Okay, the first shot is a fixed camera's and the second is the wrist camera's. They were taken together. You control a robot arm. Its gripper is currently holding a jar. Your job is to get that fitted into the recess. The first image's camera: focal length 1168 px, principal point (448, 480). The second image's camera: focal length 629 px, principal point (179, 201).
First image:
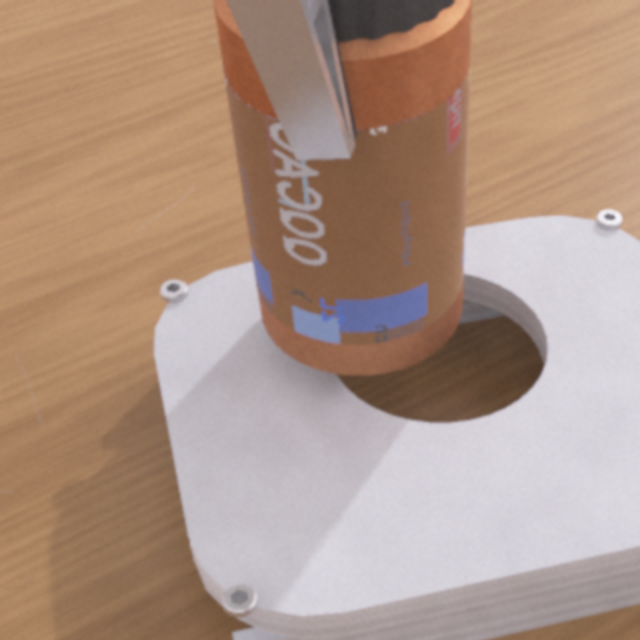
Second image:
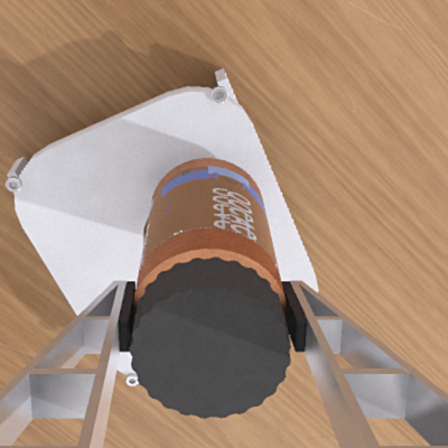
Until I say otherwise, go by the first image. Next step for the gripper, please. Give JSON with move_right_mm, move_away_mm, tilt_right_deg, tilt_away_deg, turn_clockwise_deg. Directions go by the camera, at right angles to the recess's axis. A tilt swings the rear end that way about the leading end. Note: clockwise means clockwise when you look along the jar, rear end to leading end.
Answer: {"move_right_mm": 13.3, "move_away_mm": -3.6, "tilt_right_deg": 1, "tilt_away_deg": 2, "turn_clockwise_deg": 0}
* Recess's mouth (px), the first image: (438, 342)
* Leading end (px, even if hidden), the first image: (362, 310)
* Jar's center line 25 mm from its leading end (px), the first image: (355, 194)
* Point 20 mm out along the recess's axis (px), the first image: (441, 252)
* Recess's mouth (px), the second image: (201, 241)
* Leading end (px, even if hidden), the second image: (207, 208)
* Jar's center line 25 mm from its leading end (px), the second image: (207, 245)
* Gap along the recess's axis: 4 mm
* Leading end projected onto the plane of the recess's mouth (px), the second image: (206, 203)
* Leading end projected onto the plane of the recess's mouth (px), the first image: (363, 328)
